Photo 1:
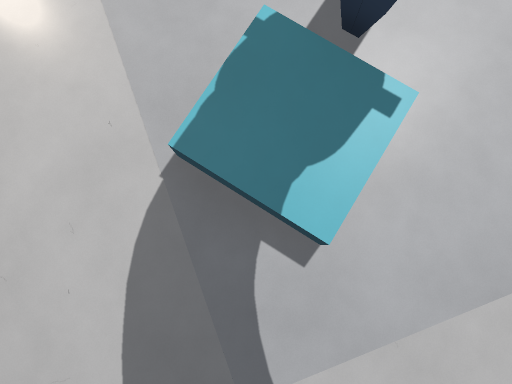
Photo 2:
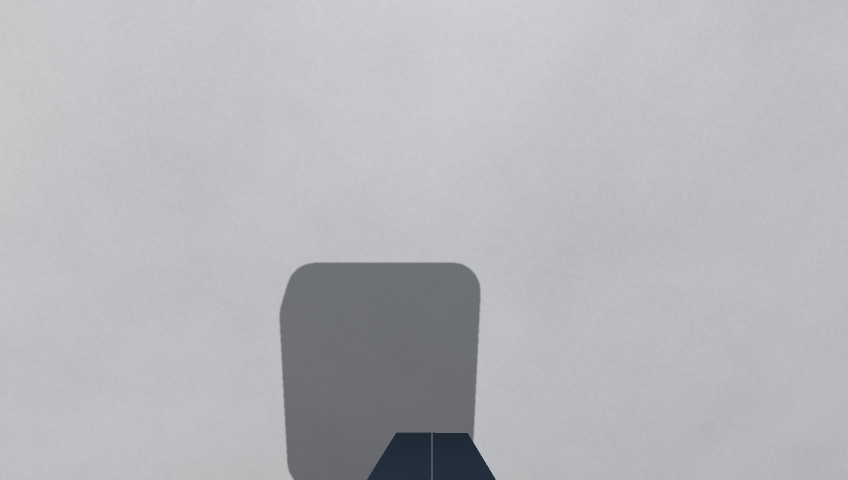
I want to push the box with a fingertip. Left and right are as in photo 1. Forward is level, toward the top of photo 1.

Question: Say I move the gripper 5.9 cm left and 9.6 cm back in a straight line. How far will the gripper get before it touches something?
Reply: About 1.9 cm
